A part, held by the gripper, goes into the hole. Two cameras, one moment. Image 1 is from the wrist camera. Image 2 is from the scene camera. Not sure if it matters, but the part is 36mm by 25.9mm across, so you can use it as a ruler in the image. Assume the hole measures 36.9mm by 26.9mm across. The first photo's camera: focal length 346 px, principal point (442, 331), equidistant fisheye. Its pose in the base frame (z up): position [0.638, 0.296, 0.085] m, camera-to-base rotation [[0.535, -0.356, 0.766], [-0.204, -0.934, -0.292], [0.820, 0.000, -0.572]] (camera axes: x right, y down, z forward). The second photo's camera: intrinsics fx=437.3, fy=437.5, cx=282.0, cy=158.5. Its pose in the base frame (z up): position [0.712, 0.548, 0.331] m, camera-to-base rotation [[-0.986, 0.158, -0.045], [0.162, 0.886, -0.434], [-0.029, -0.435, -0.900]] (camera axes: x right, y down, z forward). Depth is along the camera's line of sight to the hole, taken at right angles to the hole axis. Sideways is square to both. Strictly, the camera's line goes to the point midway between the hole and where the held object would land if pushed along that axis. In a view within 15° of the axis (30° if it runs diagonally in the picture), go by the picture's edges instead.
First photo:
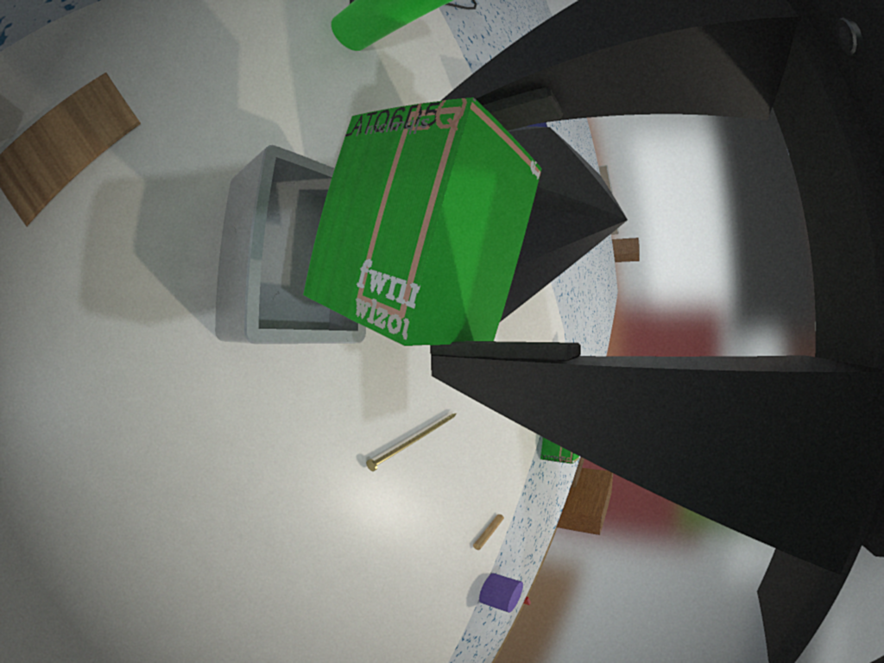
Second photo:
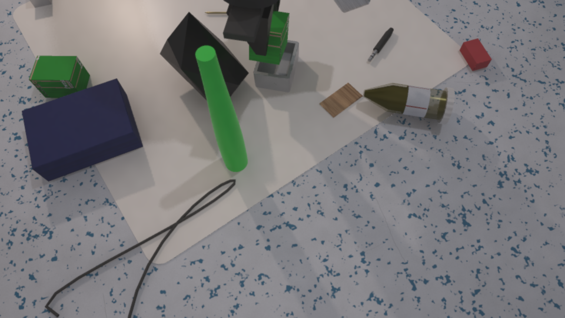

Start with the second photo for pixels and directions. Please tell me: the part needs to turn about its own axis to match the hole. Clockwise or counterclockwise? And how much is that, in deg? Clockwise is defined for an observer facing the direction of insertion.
clockwise, 1.0°
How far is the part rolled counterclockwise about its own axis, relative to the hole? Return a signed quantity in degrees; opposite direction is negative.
+1.0
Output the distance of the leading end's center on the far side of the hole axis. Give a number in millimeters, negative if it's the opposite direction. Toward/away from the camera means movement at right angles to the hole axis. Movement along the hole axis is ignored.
-3.6
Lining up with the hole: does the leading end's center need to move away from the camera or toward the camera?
away
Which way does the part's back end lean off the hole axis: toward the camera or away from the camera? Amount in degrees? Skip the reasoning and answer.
away, 17.7°
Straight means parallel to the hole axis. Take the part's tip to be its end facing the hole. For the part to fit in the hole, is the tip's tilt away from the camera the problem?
No
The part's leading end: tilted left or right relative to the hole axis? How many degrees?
left, 5.9°
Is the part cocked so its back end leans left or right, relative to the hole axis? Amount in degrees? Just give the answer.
right, 5.9°
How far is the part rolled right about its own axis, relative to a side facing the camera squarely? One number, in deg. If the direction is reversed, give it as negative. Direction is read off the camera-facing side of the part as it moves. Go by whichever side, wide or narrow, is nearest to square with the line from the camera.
-11.4
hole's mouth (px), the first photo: (316, 247)
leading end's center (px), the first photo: (374, 217)
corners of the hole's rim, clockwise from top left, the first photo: (276, 156), (364, 190), (358, 331), (258, 328)
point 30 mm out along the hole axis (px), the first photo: (420, 218)
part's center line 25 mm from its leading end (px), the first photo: (472, 234)
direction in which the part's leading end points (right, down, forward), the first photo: [-0.77, -0.32, 0.56]
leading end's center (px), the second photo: (268, 50)
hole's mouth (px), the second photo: (276, 57)
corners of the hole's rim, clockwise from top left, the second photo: (266, 39), (295, 43), (286, 76), (256, 71)
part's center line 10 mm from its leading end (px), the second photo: (269, 40)
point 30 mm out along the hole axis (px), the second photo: (275, 33)
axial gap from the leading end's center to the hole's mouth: 13.4 mm
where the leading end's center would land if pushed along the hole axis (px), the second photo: (269, 60)
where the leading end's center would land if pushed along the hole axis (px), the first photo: (335, 230)
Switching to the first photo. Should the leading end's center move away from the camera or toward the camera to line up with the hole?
toward
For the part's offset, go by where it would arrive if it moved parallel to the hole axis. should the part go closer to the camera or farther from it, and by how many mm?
closer to the camera, 6.9 mm
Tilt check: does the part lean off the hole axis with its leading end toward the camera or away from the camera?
away
